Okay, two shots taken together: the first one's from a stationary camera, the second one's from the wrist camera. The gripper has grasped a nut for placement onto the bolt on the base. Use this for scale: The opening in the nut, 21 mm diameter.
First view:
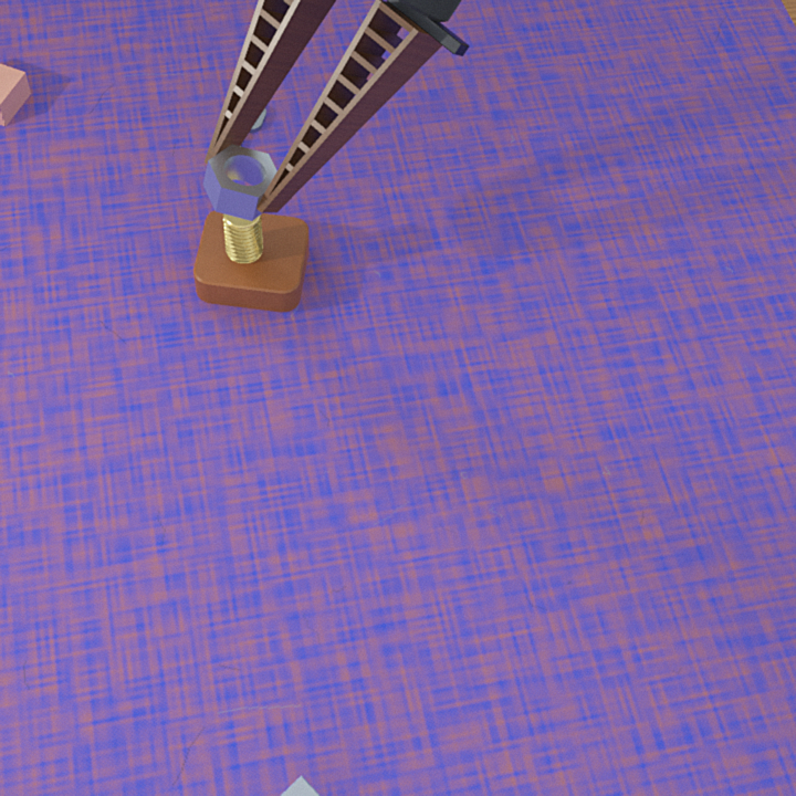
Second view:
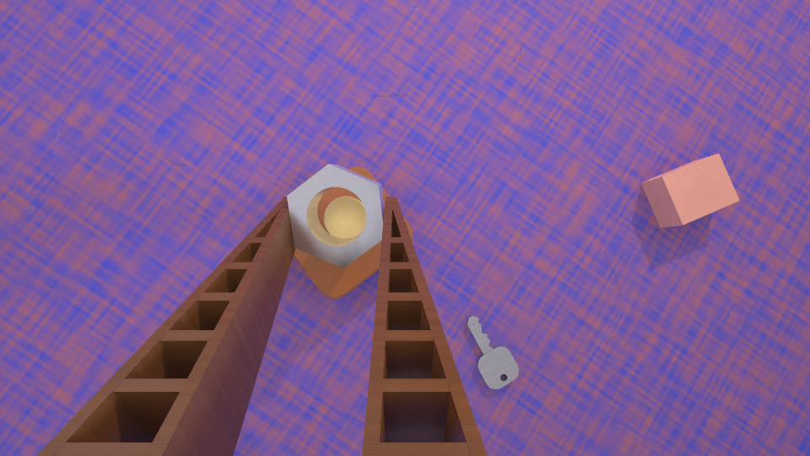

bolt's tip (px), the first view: (241, 212)
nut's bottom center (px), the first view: (239, 194)
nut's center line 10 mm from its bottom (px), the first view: (242, 180)
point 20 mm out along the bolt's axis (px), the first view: (240, 186)
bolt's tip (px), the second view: (346, 218)
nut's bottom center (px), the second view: (343, 212)
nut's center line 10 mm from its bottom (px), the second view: (339, 214)
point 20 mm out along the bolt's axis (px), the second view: (342, 212)
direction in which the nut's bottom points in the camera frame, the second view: [0.00, -0.14, 0.99]
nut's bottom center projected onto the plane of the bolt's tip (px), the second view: (346, 216)
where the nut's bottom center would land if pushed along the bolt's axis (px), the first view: (240, 213)

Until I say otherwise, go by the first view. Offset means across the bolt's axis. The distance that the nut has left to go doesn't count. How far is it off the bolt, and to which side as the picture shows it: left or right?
0.8 mm to the left

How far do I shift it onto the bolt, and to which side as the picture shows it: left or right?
0.8 mm to the right

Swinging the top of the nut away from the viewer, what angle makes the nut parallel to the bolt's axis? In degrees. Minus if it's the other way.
-4.4
